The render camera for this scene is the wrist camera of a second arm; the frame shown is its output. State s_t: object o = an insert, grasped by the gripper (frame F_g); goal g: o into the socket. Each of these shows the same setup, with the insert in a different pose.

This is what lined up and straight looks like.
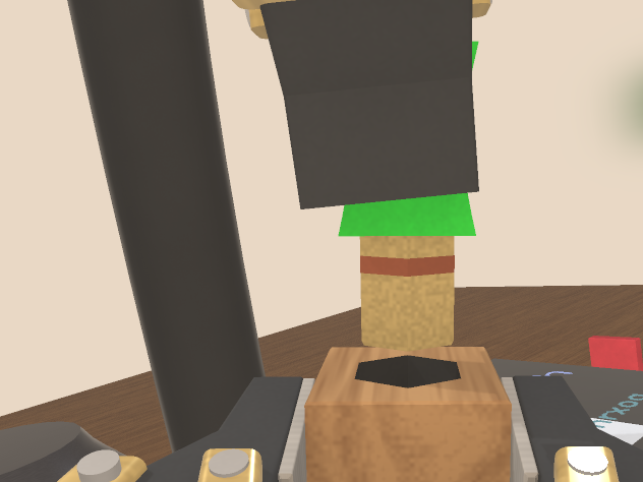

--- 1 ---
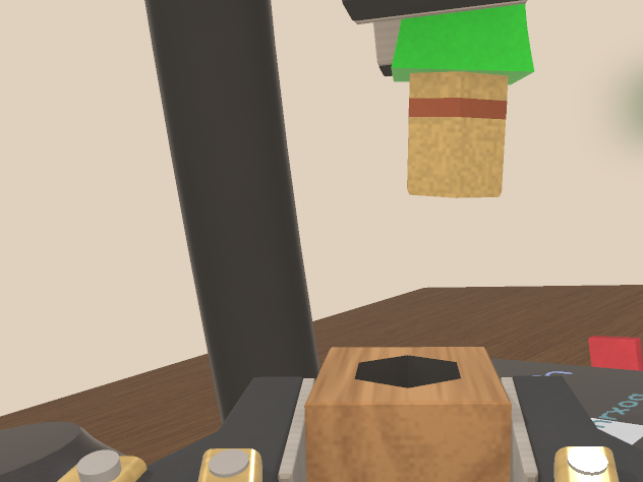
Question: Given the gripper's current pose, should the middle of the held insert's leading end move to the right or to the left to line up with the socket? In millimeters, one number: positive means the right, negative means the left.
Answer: -6.8

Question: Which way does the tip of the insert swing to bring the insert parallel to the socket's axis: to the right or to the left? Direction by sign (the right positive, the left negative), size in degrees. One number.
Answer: +2

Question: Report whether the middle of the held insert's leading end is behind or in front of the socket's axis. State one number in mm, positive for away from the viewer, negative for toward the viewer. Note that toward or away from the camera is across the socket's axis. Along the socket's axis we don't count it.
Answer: +1.3

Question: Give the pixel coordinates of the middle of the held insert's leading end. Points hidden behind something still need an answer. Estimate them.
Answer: (452, 194)

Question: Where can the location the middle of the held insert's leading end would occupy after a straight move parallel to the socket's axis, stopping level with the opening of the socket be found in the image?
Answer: (451, 368)

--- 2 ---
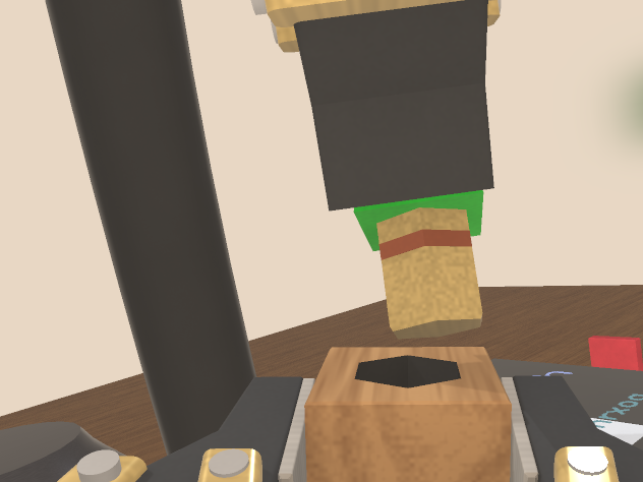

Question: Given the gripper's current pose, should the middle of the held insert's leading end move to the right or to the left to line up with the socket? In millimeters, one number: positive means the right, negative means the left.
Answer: -4.6

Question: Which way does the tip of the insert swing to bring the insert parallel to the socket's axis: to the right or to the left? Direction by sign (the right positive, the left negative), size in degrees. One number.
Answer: -8

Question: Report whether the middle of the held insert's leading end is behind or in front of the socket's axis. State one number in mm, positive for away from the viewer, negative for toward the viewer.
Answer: -1.8

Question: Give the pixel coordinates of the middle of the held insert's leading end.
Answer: (437, 329)

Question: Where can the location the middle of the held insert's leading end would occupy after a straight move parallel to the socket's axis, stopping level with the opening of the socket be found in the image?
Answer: (437, 373)

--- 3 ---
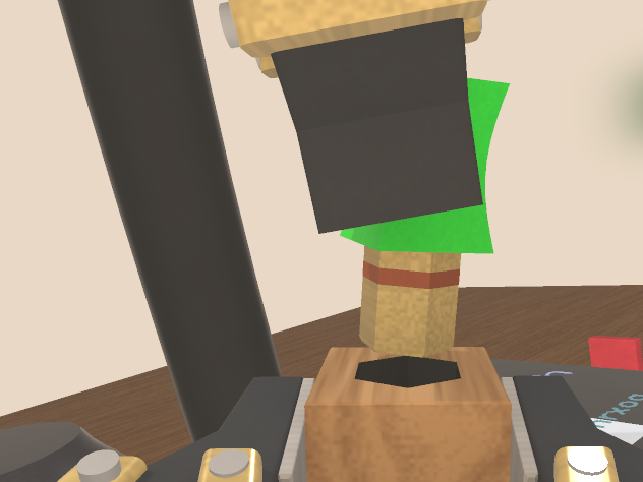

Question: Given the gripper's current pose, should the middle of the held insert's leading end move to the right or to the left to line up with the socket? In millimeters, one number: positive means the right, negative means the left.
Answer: +0.3

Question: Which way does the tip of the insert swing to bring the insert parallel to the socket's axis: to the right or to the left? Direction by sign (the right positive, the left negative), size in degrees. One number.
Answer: +4

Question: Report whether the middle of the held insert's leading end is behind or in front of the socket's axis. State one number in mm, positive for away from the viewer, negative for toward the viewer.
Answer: +7.1

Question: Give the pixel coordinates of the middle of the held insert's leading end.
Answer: (405, 345)

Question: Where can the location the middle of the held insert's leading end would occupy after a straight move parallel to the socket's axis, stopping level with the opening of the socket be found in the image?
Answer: (405, 358)

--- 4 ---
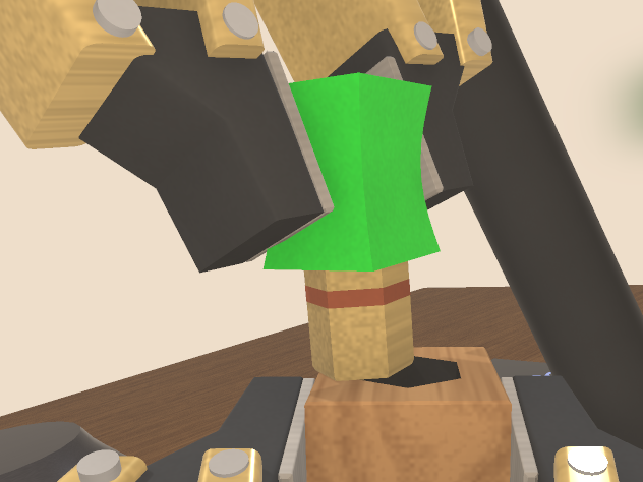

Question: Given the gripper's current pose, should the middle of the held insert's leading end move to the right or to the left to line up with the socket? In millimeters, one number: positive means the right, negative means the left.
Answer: +6.9

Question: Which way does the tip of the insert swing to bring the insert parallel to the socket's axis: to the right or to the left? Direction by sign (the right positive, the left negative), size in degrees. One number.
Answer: -3

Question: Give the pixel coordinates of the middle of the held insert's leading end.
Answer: (363, 367)

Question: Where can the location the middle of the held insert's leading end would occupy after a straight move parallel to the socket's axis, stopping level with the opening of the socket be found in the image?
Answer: (363, 370)

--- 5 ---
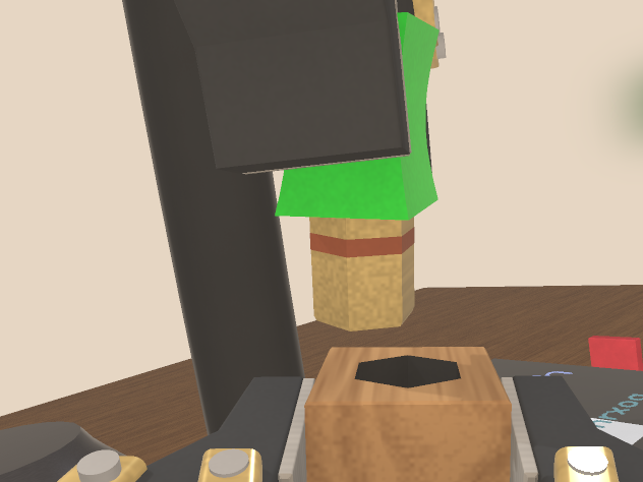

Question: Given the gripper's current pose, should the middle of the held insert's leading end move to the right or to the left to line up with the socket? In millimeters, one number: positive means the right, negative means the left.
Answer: +6.5

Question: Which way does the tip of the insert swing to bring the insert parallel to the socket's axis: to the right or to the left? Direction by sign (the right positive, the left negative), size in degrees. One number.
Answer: 0

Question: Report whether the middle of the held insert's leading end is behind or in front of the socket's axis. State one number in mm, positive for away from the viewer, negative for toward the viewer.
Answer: +0.4

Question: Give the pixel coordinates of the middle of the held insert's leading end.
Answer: (365, 316)

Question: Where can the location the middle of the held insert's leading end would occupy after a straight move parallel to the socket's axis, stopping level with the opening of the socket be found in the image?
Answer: (366, 370)

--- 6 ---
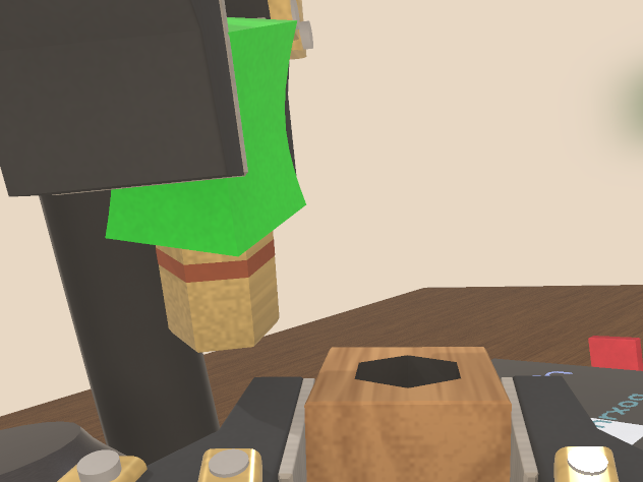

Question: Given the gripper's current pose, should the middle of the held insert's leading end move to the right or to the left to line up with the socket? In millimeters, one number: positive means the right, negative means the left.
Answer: +27.3

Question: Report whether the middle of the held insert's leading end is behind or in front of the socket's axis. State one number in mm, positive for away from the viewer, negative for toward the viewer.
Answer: -0.2

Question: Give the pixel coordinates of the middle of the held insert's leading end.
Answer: (225, 327)

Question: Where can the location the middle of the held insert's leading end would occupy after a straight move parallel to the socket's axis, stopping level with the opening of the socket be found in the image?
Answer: (228, 378)

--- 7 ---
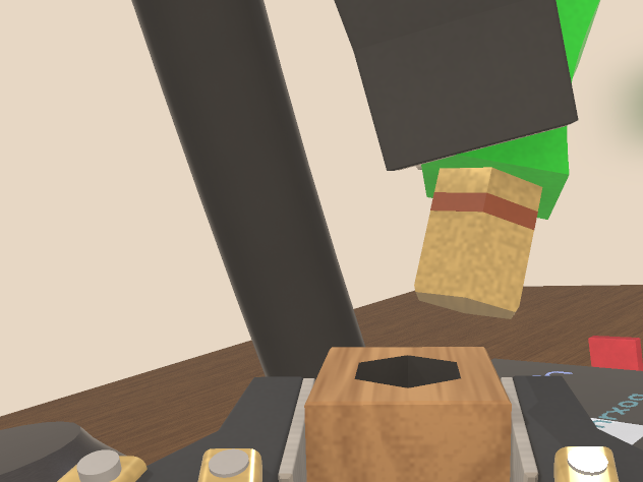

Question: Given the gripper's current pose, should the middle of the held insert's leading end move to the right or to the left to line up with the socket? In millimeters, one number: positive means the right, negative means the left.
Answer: -8.2

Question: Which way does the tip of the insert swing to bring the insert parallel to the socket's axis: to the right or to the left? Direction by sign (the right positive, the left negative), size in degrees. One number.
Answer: +12

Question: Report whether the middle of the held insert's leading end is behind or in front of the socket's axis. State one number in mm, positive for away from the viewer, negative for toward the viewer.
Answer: -12.6

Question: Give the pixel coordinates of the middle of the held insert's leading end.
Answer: (464, 306)

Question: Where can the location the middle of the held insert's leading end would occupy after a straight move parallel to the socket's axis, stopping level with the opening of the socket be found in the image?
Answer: (463, 396)
